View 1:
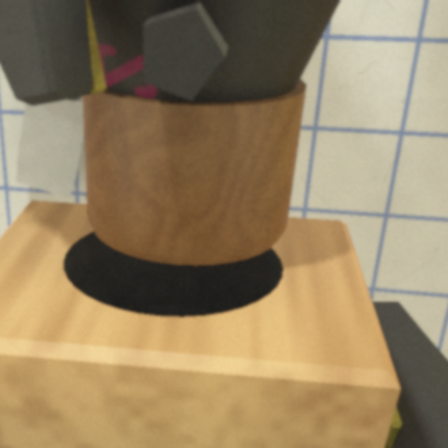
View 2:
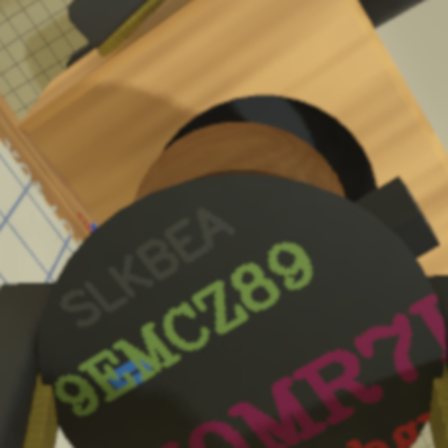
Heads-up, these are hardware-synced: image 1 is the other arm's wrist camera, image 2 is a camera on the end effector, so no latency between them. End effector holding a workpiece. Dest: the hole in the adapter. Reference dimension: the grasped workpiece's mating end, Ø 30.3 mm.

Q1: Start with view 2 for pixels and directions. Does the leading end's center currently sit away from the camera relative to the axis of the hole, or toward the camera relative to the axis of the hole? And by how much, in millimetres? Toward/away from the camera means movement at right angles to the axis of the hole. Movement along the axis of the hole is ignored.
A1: 0 mm
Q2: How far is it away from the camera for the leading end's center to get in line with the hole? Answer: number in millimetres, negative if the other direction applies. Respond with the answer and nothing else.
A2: 0
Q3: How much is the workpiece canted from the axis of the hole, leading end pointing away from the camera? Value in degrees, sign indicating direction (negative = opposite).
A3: 0
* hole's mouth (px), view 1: (173, 260)
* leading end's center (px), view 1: (186, 222)
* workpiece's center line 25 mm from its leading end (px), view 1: (195, 46)
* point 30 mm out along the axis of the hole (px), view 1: (180, 50)
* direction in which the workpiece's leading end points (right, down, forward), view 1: [-0.03, 0.85, 0.53]
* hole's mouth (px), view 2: (262, 209)
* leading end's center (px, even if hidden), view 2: (239, 225)
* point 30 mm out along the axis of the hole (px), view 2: (270, 303)
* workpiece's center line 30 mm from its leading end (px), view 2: (241, 326)
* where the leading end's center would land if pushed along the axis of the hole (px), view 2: (239, 211)
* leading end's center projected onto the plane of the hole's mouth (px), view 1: (185, 252)
